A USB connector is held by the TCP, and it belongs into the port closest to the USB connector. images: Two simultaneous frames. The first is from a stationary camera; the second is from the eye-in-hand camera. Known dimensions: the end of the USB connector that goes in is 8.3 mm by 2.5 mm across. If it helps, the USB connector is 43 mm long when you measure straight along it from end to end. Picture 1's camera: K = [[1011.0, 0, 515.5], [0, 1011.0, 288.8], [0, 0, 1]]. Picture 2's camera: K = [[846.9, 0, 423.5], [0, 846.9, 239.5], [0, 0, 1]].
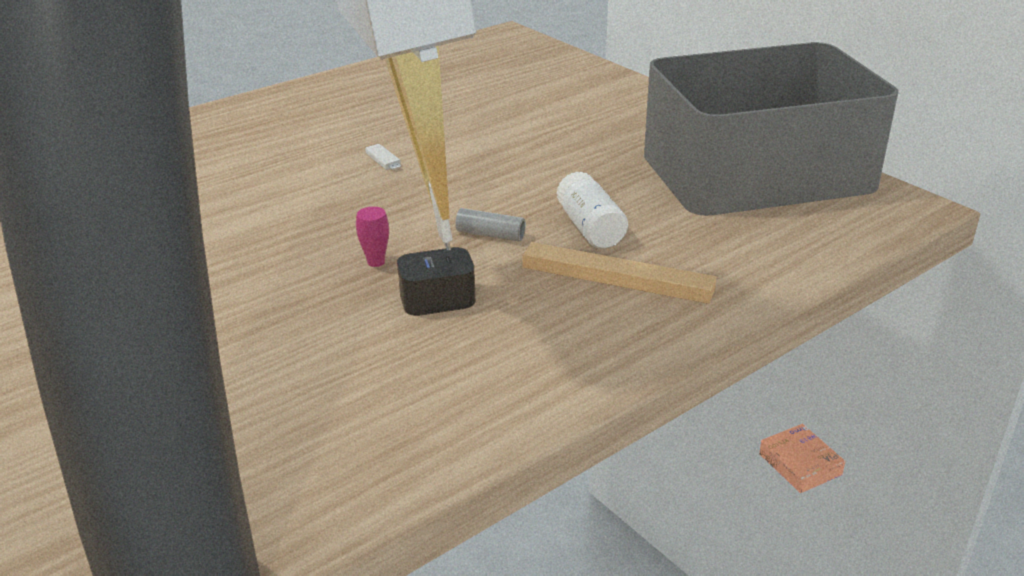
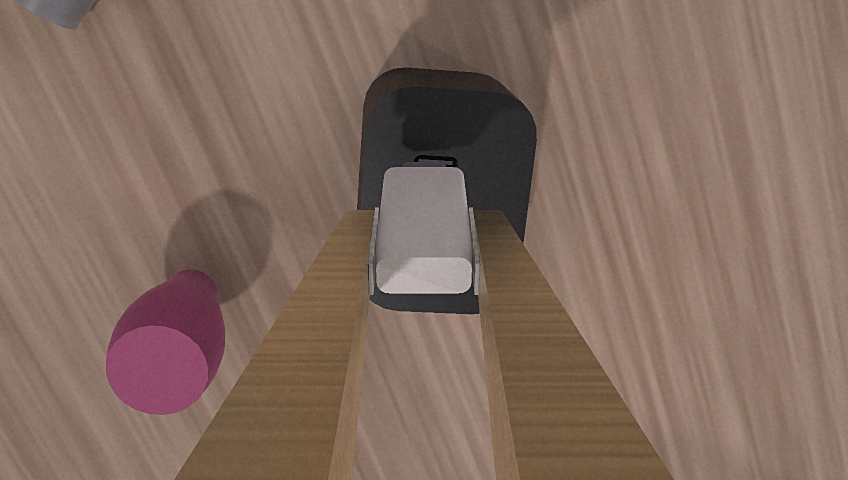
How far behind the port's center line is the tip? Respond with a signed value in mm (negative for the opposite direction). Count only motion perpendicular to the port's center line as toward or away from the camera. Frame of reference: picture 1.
+3.0
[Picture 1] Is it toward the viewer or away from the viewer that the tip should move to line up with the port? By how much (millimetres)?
3.0 mm toward
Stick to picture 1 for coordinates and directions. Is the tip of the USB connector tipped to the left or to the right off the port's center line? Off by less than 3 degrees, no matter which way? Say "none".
right
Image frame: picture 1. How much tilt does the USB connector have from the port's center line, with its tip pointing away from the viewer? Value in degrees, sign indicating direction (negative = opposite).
-3
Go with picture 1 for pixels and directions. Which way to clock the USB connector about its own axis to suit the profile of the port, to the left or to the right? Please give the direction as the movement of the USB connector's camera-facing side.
left
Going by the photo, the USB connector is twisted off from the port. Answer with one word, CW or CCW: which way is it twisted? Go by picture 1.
CCW
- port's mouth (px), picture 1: [448, 259]
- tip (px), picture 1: [447, 247]
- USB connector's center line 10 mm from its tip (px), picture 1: [444, 233]
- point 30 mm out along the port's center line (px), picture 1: [445, 217]
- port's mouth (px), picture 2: [436, 163]
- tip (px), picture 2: [423, 167]
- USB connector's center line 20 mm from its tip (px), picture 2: [423, 211]
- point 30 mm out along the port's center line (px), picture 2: [454, 208]
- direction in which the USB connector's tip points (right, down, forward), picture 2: [0.00, -0.43, 0.90]
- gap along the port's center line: 6.8 mm
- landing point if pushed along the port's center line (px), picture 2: [420, 159]
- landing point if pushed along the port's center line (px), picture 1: [448, 256]
